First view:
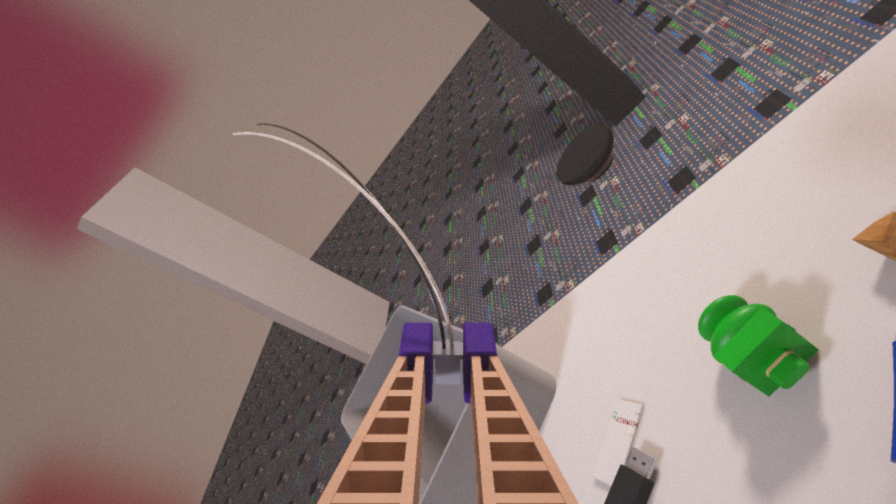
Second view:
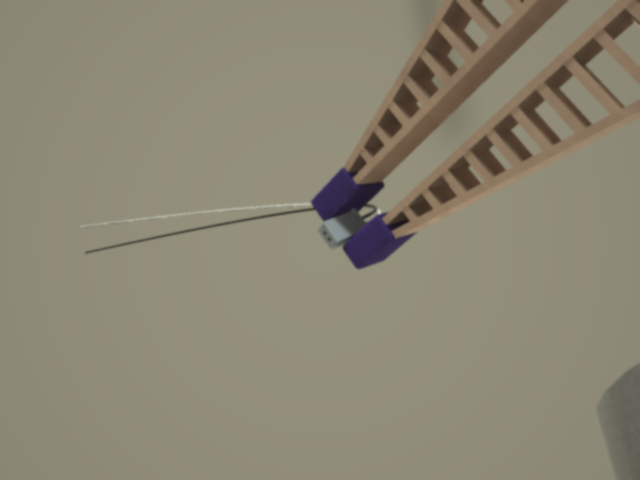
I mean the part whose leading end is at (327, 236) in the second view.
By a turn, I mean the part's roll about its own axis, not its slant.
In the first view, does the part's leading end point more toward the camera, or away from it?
away
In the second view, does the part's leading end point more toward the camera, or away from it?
toward
